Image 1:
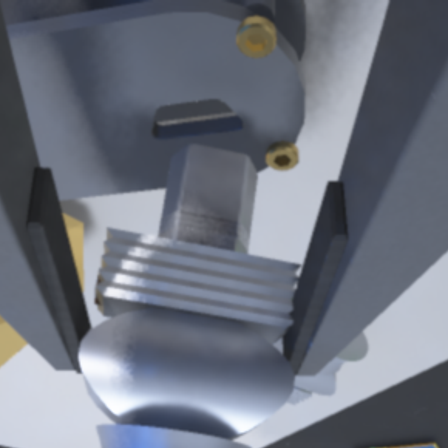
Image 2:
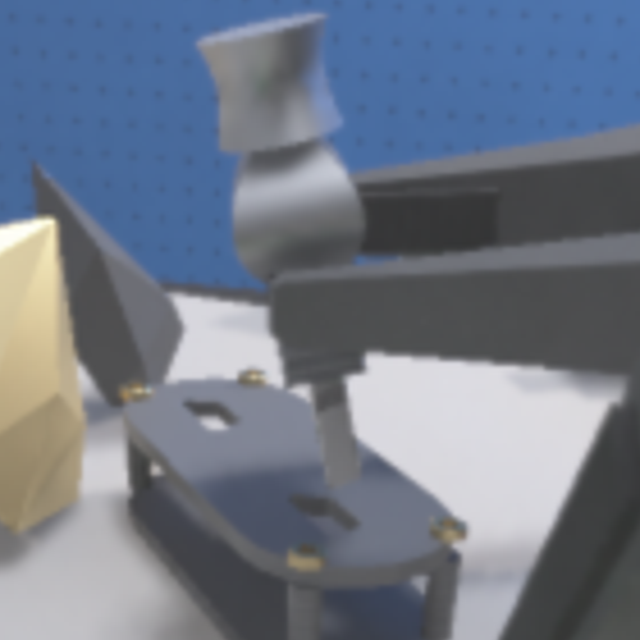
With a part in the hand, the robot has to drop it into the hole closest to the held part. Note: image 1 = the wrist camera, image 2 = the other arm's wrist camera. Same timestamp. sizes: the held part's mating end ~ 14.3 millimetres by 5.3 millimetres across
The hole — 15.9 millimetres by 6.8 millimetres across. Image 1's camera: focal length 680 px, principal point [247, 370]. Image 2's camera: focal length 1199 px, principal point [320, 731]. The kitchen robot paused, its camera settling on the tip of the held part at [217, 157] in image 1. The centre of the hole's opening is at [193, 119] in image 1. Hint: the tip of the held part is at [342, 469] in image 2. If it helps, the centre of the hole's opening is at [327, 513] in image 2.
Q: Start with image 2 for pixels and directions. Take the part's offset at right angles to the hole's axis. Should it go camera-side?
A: No.

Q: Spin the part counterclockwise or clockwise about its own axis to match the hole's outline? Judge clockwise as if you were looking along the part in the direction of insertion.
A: counterclockwise

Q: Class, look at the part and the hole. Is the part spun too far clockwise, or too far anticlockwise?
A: clockwise

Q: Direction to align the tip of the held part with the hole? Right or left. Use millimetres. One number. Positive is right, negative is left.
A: -2.0

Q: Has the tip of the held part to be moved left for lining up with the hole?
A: yes

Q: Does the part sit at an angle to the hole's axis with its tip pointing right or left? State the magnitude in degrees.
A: right, 13°

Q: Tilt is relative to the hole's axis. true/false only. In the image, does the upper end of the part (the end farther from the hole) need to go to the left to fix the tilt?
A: false

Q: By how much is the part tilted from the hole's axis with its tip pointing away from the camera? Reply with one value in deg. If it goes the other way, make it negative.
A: -1

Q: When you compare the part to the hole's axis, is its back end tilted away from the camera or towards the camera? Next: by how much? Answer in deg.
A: away, 1°
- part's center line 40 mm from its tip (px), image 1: [180, 402]
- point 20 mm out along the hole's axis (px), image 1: [183, 214]
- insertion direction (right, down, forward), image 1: [0.04, -0.89, 0.45]
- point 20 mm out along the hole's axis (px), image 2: [333, 385]
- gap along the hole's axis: 8.9 mm
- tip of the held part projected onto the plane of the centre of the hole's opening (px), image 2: [339, 525]
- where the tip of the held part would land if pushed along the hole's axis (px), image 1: [220, 116]

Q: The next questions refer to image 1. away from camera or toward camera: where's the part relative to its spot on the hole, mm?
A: toward camera, 1.3 mm

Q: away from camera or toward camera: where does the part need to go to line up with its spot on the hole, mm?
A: away from camera, 1.3 mm

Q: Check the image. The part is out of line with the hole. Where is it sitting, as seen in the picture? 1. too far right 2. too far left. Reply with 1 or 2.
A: 1
